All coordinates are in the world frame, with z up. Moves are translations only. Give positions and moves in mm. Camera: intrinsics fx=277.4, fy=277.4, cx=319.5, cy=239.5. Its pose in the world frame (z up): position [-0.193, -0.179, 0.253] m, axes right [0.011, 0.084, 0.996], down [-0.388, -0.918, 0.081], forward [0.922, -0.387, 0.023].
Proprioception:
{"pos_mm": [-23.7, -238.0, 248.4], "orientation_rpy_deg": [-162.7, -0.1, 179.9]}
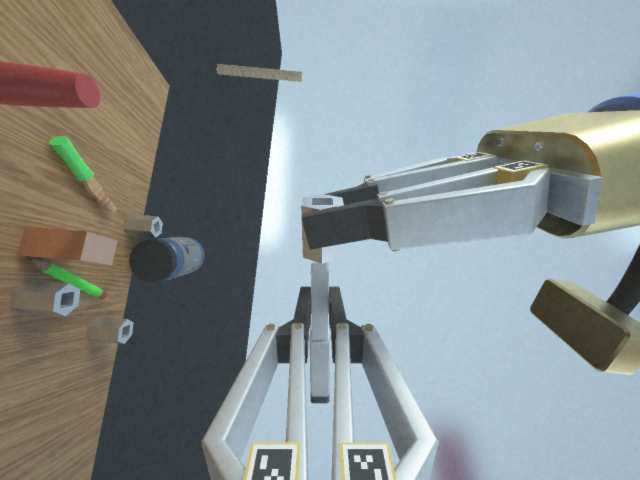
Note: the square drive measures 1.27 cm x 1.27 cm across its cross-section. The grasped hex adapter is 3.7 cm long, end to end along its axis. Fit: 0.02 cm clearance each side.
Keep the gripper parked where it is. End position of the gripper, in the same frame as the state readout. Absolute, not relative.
[-23.7, -238.0, 248.4]
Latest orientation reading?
[-162.7, -0.1, 179.9]
